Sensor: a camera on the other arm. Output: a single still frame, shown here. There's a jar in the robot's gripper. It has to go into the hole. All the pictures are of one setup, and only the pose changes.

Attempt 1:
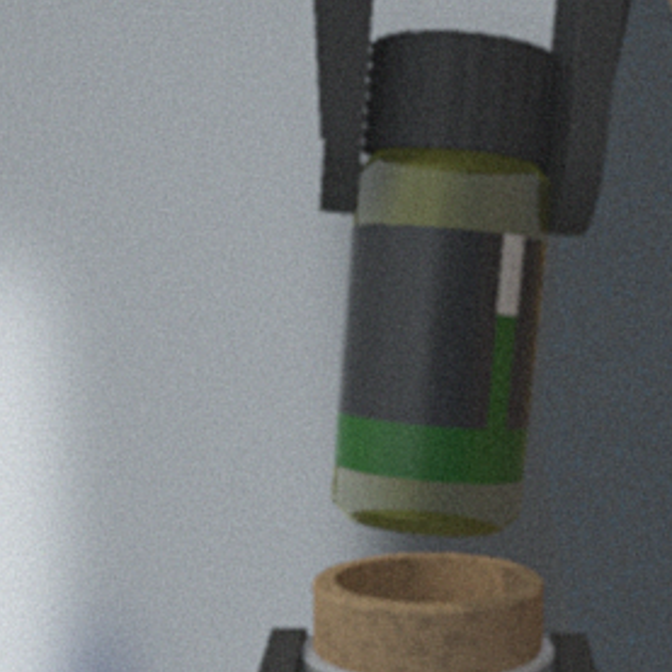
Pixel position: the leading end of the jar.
x=423, y=522
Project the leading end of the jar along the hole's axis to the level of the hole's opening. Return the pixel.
x=423, y=591
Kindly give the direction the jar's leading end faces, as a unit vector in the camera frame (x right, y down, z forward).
[-0.09, 0.99, 0.12]
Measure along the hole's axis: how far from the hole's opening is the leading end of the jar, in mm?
8.4 mm

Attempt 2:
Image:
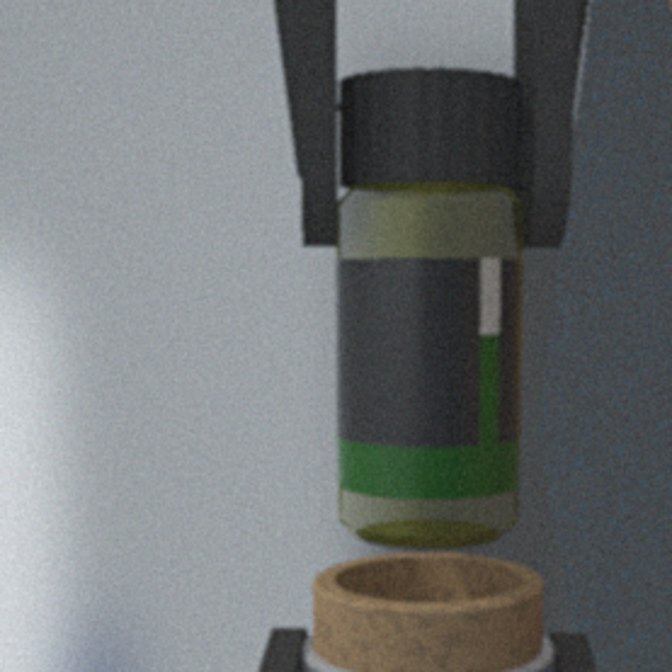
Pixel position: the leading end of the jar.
x=428, y=533
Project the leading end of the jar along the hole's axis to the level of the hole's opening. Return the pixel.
x=428, y=578
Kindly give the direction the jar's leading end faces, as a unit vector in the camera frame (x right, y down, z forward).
[0.00, 0.99, 0.16]
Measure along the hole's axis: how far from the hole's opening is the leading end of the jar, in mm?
5.7 mm

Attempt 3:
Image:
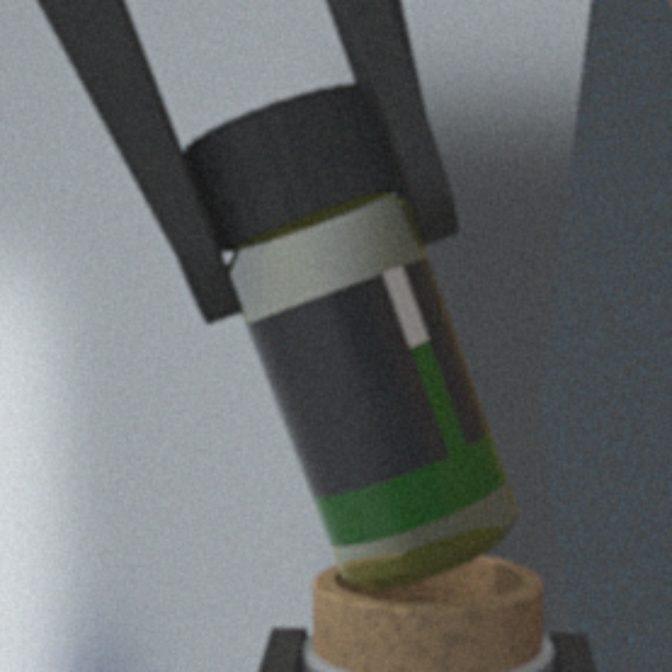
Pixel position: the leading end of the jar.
x=435, y=557
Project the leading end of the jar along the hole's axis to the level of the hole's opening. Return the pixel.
x=435, y=589
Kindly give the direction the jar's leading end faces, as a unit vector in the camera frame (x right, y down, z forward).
[0.34, 0.93, 0.15]
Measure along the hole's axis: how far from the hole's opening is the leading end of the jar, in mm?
4.0 mm

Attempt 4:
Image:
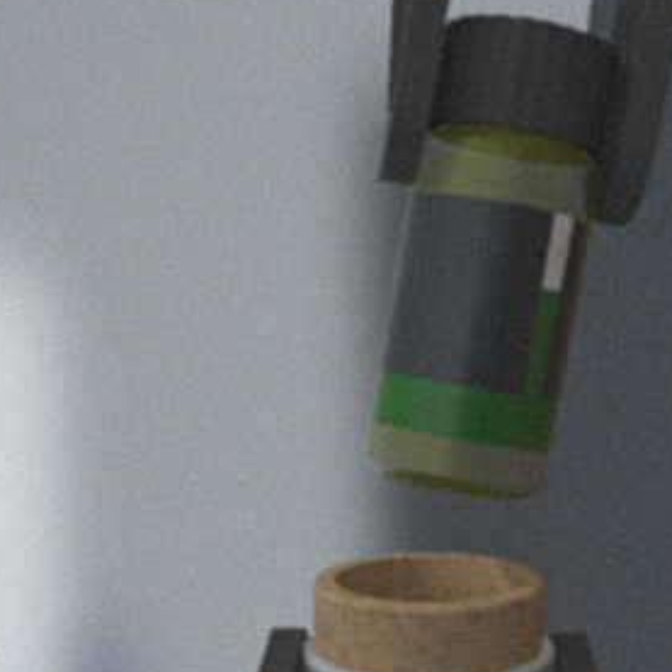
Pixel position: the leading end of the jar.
x=451, y=485
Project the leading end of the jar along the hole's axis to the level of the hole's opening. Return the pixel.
x=450, y=577
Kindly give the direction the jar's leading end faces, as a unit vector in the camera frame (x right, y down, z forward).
[-0.17, 0.98, 0.09]
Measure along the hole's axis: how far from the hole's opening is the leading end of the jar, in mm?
11.8 mm

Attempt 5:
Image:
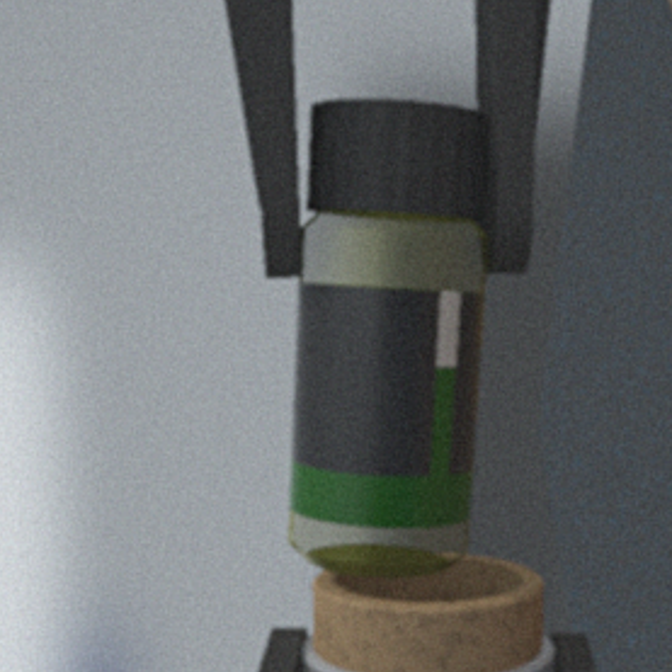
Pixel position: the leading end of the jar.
x=377, y=559
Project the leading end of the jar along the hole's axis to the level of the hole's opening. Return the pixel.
x=377, y=578
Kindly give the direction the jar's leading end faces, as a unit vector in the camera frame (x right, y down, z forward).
[-0.06, 0.99, 0.15]
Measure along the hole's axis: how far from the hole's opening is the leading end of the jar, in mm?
2.4 mm

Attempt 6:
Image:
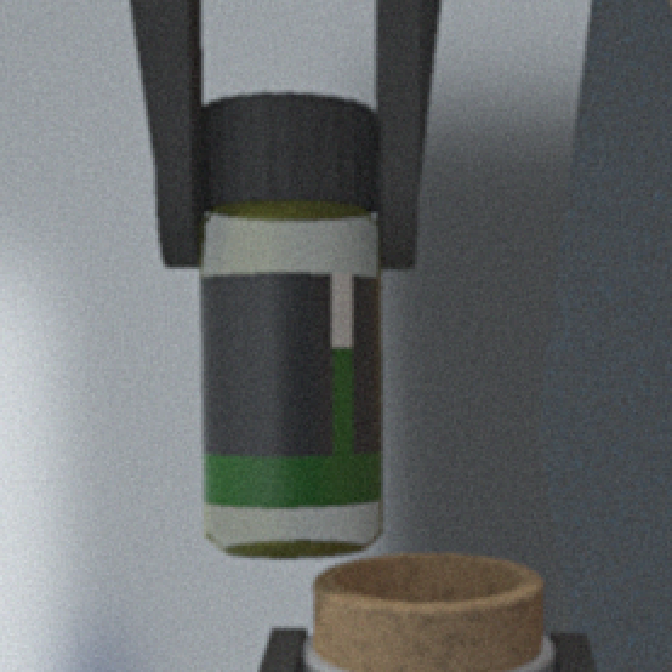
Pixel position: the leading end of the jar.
x=294, y=548
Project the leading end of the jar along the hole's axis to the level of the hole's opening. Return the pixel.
x=294, y=574
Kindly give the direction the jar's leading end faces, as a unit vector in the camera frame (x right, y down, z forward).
[0.00, 1.00, 0.08]
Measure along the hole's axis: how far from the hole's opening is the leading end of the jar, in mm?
3.3 mm

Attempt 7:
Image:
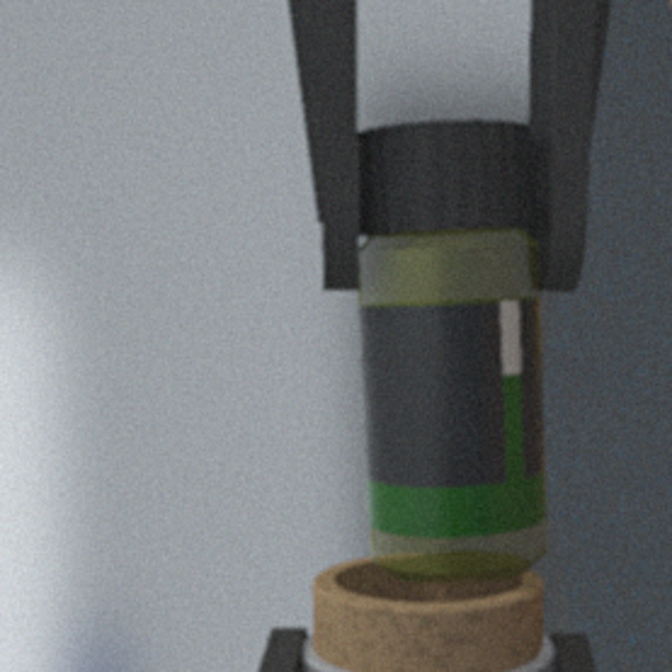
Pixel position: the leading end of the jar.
x=459, y=567
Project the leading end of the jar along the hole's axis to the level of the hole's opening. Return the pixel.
x=459, y=571
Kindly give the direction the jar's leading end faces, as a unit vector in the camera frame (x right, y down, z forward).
[0.04, 0.99, 0.16]
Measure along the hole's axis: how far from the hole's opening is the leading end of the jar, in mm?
0.6 mm

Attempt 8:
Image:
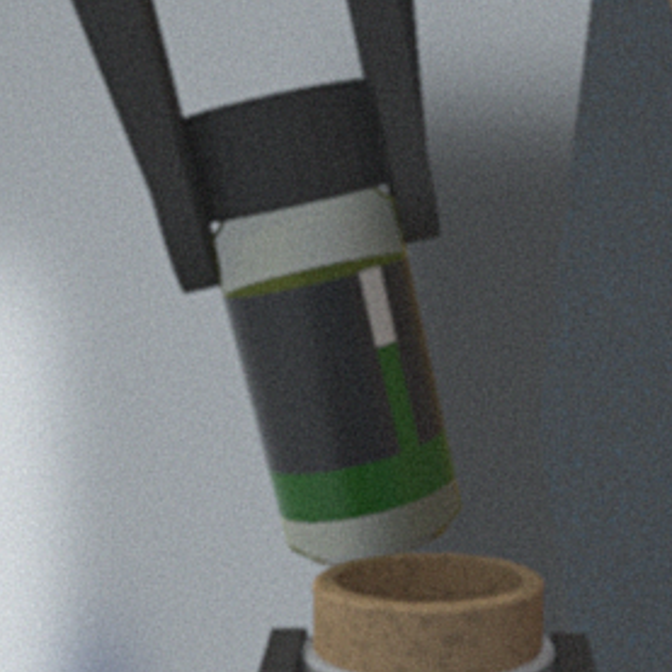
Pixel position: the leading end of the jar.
x=378, y=537
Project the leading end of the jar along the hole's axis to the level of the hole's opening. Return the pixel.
x=378, y=574
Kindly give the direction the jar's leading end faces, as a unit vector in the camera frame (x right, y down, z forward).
[0.21, 0.94, 0.26]
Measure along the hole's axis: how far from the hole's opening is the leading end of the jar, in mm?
4.8 mm
